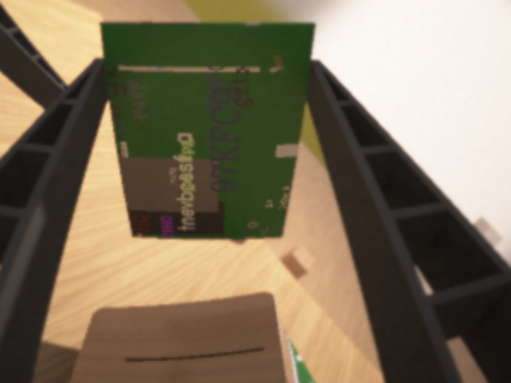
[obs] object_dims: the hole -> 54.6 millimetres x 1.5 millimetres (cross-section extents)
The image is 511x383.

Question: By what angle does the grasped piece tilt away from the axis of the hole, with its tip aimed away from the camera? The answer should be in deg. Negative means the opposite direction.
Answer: 18

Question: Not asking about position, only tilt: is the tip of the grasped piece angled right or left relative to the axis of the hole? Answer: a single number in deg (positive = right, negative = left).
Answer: -8

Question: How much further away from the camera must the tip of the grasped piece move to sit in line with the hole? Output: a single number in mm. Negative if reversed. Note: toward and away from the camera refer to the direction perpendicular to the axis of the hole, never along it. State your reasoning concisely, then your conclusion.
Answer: Tip at [207, 239], hole at [192, 357]
Gap along the axis ≈ 44.7 mm
Pushed straight in, it lands at [232, 314]
Its miss has a component of 27.7 px away from the camera
Scale that way ≈ 1.8 px/mm
Offset = 27.7 / 1.8 = 15.4 mm
Answer: -15.4
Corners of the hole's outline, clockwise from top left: [127, 358], [261, 347], [262, 350], [126, 361]
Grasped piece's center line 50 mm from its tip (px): [207, 136]
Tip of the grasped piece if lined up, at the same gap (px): [157, 283]
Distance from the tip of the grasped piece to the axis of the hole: 26.2 mm
